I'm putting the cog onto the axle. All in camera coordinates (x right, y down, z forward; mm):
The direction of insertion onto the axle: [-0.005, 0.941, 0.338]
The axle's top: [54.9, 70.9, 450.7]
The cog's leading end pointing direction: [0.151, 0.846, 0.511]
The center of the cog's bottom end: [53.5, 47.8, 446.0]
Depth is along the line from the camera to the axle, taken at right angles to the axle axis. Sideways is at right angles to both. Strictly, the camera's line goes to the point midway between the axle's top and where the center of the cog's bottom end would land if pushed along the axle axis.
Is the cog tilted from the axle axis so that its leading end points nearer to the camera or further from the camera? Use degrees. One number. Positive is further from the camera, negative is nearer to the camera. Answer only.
12.5
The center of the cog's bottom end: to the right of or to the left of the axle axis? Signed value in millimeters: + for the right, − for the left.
-2
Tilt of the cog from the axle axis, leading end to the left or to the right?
right
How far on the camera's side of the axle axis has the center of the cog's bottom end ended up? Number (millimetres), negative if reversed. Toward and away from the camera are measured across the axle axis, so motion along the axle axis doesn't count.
-3
